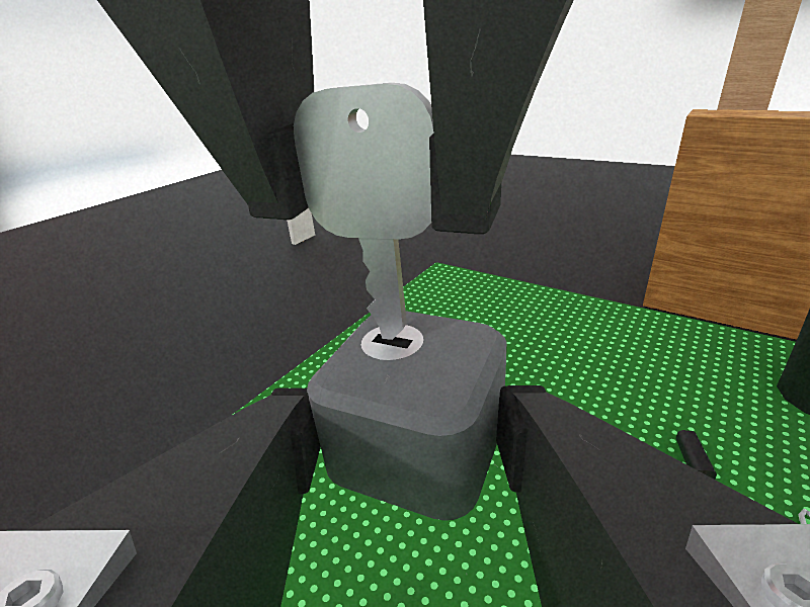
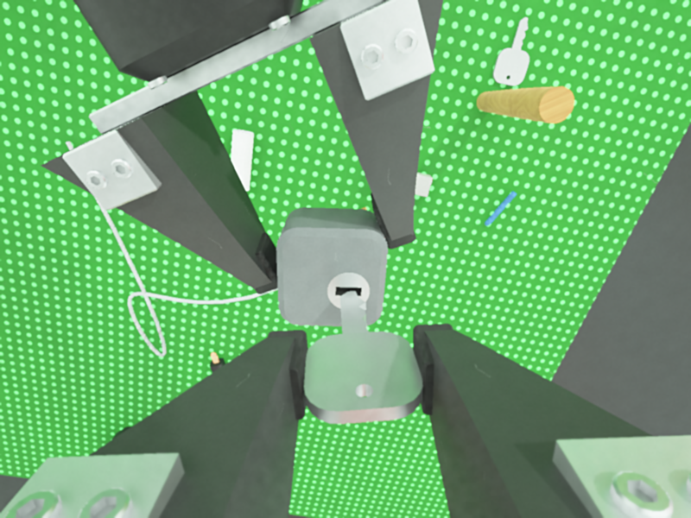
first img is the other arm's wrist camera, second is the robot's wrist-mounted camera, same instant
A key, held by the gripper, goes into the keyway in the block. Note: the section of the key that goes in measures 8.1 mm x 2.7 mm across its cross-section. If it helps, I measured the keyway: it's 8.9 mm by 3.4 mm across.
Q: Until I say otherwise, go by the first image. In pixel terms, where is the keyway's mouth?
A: (392, 341)
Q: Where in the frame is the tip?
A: (389, 336)
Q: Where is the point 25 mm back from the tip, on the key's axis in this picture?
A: (376, 231)
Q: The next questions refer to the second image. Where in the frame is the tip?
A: (351, 294)
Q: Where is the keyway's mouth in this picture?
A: (348, 291)
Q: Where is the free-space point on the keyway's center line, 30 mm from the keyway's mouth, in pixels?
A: (351, 344)
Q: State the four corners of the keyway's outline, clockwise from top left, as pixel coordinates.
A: (335, 286), (361, 287), (361, 296), (335, 295)
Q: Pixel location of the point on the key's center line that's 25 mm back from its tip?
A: (357, 340)
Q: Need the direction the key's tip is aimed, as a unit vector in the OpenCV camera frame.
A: [-0.05, -0.42, 0.91]
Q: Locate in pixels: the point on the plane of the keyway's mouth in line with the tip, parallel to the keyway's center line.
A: (351, 294)
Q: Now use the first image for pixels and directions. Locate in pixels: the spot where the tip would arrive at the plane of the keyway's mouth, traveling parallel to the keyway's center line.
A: (389, 337)
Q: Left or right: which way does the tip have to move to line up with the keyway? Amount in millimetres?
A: 0.5 mm right
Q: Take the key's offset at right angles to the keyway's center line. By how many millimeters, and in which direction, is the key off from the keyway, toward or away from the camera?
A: 1.4 mm away from the camera
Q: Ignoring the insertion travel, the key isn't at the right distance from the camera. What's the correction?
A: Bring it closer to the camera.
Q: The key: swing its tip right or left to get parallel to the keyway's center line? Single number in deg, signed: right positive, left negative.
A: -1
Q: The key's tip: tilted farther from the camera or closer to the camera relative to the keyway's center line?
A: closer
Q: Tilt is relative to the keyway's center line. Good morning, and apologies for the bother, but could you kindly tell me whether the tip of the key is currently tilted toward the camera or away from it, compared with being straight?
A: Toward
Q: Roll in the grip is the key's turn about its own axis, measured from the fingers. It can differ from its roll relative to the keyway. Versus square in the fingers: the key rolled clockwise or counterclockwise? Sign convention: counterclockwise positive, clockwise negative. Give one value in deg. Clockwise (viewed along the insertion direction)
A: 0
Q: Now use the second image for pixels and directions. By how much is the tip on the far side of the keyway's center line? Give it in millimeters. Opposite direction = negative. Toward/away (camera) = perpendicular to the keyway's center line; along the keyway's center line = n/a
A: 1.1
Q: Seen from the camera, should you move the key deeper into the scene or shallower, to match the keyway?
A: Shallower
